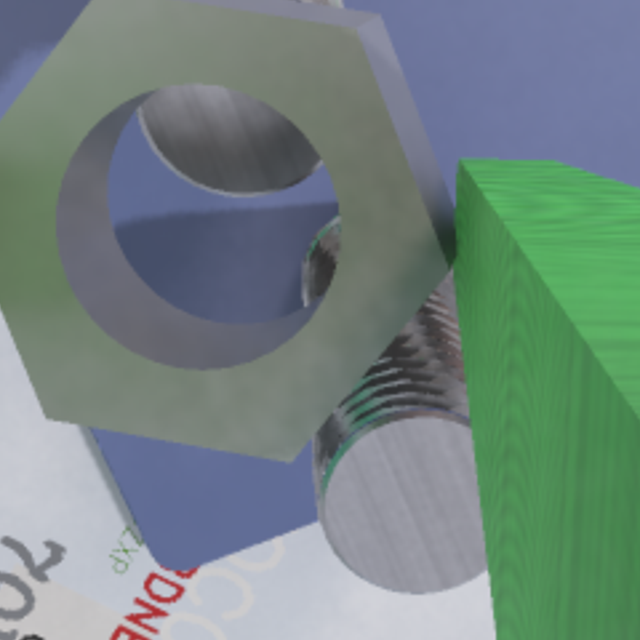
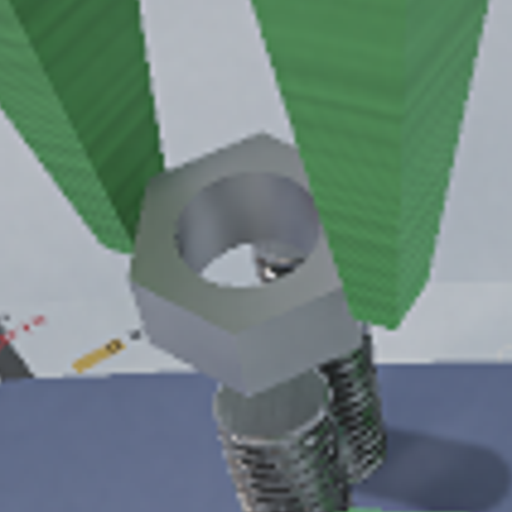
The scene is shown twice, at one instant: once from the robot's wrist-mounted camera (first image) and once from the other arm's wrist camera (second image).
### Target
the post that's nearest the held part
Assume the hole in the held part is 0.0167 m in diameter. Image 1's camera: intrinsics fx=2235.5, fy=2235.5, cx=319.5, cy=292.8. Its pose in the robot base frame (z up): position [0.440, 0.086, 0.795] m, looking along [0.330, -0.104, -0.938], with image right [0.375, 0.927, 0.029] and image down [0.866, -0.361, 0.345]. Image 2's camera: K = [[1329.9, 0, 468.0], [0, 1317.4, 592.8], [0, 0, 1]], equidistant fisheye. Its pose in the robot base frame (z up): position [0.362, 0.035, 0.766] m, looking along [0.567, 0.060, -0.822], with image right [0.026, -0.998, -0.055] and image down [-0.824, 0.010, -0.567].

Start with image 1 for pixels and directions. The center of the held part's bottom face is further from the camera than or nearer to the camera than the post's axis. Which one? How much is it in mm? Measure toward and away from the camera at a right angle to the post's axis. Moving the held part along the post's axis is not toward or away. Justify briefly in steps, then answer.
Image 1: leading end at (235, 195), post at (243, 94)
Image 2: leading end at (261, 295), post at (270, 396)
Let g be the gap along the axis, d the offset away from image 1's camera, and s the offset to the right in image 1
s ≈ -0.4 mm
In image 1 it looks 6.4 mm out along the axis: 0.26 g + 0.97 d = 6.4
In image 2 it looks 12.4 mm out along the axis: 0.7 g + 0.54 d + 0.46 s = 12.4
Solving: g = 16.2 mm, d = 2.2 mm
=> 2.2 mm further
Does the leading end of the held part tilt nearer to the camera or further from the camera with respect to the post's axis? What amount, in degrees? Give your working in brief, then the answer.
Leading end at (235, 195)
10 mm back along its center line: (208, 219)
If it were straight, that would be at (234, 246)
The difference has a component of 25.7 px nearer to the camera
At about 15.97 px/mm, that's 25.7 / 15.97 = 1.6 mm
Its tail end leans asin(1.6 / 10) = 9° that way, so its leading end points further from the camera
=> 9° further
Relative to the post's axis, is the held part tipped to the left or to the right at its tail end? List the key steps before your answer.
Leading end at (235, 195)
10 mm back along its center line: (208, 219)
If it were straight, that would be at (234, 246)
The difference has a component of 27.1 px to the left
At about 16.86 px/mm, that's 27.1 / 16.86 = 1.6 mm
Its tail end leans asin(1.6 / 10) = 9° that way, so its leading end points to the right
=> left
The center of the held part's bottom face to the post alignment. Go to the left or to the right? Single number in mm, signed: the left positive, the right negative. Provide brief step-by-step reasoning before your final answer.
Leading end at (235, 195), post at (243, 94)
Gap along the axis ≈ 16.1 mm
Pushed straight on, it lands at (237, 126)
Its miss has a component of 5.9 px to the left
Scale that way ≈ 14.25 px/mm
Offset = 5.9 / 14.25 = 0.4 mm
=> -0.4
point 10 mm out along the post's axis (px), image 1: (243, 134)
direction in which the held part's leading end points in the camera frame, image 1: [0.13, -0.18, 0.97]
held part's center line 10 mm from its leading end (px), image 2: (251, 246)
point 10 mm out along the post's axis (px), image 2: (257, 342)
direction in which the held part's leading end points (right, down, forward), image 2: [-0.02, 0.38, 0.93]
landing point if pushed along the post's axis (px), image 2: (282, 385)
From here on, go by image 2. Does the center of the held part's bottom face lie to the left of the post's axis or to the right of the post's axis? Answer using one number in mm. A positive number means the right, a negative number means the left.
1.8
